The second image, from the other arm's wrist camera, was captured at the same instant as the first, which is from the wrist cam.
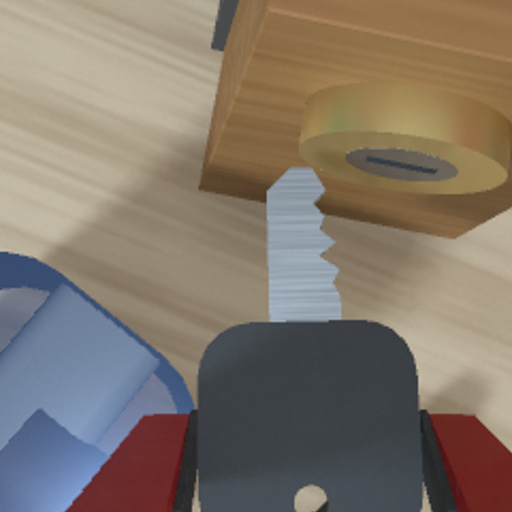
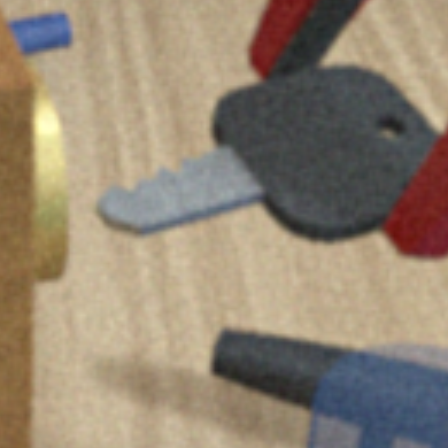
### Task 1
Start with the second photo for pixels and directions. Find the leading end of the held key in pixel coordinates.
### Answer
(100, 213)
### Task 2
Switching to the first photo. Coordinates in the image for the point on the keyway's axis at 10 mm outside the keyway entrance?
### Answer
(391, 239)
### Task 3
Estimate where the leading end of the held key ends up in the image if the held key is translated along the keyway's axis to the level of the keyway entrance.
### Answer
(305, 140)
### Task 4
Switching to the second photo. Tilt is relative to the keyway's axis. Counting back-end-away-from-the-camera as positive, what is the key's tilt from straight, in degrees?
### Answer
8 degrees
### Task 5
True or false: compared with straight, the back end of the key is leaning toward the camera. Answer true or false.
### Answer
false
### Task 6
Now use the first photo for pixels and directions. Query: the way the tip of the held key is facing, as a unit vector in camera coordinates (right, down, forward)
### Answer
[-0.02, -0.97, 0.25]
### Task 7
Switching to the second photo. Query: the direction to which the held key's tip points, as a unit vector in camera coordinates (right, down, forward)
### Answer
[-0.89, 0.21, -0.40]
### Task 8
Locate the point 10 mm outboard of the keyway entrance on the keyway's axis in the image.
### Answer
(119, 159)
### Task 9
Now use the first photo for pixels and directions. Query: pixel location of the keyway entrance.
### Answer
(401, 165)
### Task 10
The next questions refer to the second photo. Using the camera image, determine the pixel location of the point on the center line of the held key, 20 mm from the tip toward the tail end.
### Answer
(249, 172)
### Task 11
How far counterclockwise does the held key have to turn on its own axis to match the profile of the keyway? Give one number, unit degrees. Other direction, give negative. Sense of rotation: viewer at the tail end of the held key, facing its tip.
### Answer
-9
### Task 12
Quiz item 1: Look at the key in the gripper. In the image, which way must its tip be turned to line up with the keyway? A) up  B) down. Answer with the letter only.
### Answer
A
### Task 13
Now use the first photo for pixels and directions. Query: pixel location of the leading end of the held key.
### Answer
(300, 168)
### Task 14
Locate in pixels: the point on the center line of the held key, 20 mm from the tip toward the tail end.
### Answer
(305, 328)
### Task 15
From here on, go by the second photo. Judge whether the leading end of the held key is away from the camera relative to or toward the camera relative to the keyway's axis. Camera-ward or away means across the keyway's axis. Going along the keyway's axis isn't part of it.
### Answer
toward
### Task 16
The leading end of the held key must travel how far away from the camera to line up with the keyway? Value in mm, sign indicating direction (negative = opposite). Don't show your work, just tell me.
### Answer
12
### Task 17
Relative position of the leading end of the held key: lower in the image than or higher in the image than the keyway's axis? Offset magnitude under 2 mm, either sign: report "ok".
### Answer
lower
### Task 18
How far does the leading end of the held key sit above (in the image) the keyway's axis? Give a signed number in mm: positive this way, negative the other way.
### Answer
-6
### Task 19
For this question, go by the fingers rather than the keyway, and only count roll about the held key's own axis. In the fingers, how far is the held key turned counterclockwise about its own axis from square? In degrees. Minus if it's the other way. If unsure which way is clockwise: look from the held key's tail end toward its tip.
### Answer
0
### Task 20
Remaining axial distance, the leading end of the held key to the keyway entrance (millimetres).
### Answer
4 mm
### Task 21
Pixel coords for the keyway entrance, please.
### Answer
(41, 170)
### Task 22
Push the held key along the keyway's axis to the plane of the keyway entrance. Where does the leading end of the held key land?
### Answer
(69, 218)
